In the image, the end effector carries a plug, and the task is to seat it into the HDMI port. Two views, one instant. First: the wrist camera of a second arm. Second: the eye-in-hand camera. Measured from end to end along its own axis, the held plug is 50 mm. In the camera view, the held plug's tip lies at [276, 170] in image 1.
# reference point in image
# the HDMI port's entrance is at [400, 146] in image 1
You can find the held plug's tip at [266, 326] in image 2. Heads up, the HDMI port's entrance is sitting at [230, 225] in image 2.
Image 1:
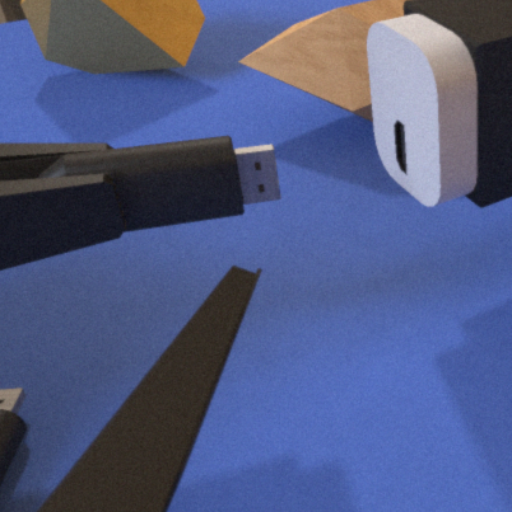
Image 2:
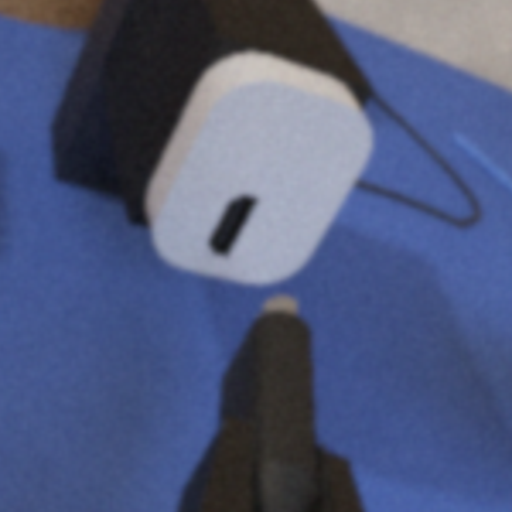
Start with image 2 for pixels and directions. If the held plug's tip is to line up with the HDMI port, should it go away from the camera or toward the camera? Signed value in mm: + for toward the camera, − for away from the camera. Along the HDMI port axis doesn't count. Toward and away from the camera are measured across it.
-3.2

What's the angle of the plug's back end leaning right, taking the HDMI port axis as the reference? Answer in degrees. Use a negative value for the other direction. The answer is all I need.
-11

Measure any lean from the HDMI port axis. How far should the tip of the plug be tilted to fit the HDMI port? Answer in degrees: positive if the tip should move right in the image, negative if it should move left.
-11°

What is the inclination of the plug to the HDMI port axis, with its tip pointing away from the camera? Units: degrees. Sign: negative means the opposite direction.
12

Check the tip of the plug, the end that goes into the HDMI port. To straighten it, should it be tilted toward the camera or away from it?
Toward the camera
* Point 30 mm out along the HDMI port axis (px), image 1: [294, 179]
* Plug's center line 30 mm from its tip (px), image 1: [143, 187]
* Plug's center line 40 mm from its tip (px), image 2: [263, 493]
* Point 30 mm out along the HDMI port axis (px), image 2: [264, 326]
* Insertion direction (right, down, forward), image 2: [-0.27, -0.65, 0.71]
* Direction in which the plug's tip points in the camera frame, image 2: [-0.04, -0.55, 0.83]
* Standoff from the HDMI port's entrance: 33.3 mm
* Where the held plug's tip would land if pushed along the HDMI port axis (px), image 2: [228, 212]
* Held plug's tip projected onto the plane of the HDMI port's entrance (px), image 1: [396, 134]

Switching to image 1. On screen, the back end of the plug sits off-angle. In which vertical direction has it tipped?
Up
